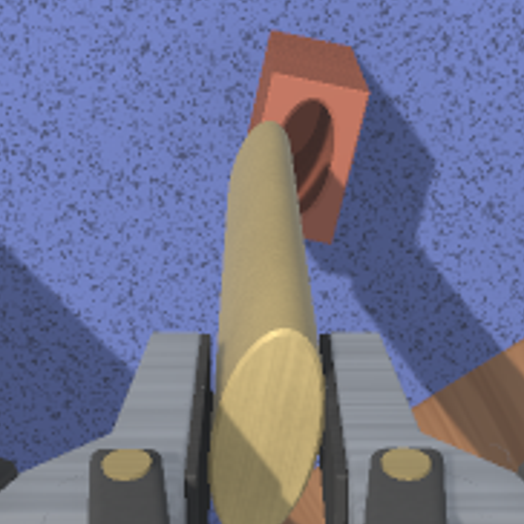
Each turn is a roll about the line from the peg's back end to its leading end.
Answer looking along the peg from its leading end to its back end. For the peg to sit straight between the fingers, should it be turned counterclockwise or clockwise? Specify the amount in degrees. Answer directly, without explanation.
clockwise, 12°
